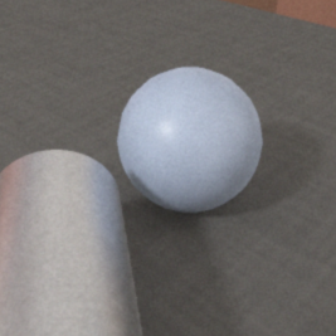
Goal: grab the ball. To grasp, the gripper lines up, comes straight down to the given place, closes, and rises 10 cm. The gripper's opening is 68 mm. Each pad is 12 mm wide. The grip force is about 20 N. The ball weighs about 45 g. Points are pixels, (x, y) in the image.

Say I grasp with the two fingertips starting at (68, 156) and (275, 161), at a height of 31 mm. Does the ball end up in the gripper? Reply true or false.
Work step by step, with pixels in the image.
Way in: clear.
The fingers overlap it by 17 mm from their tips.
They meet a corner or a slope.
That's too steep for friction to hold.
Answer: false
